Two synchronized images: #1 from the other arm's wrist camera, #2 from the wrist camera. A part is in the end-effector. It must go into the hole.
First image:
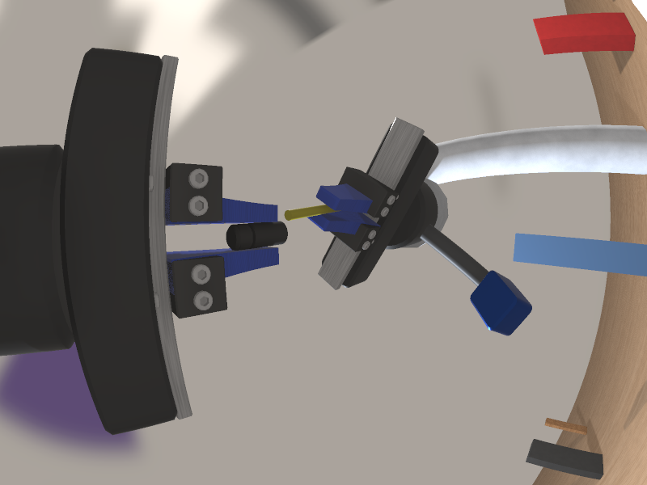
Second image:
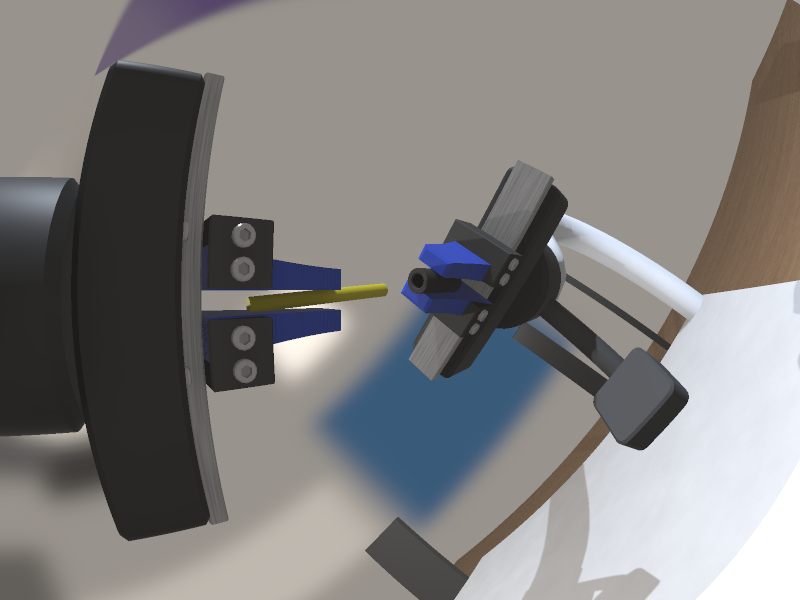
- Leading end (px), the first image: (288, 215)
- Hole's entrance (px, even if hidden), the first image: (279, 232)
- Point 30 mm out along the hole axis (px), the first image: (325, 228)
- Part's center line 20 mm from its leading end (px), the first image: (315, 210)
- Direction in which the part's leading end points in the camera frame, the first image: [-0.63, 0.19, -0.76]
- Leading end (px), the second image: (383, 289)
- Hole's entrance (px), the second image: (417, 280)
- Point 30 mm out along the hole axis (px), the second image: (355, 281)
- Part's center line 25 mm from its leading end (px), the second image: (325, 296)
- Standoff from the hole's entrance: 10 mm
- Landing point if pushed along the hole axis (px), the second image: (401, 289)
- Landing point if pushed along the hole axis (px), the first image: (271, 216)

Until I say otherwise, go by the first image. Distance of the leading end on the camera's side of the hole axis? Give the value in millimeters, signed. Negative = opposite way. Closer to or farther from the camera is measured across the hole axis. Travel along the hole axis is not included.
-5

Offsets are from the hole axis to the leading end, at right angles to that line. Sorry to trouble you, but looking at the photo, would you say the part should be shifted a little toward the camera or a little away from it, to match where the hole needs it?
toward

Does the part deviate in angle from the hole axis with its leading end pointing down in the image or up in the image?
Down

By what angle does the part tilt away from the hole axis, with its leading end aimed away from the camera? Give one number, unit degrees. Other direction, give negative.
-1

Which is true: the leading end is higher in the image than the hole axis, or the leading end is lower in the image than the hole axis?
Higher

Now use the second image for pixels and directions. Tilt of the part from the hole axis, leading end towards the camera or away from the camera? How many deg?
Towards, 4°

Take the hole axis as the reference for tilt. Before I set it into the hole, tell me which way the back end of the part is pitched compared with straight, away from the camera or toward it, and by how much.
Away from the camera by 4°
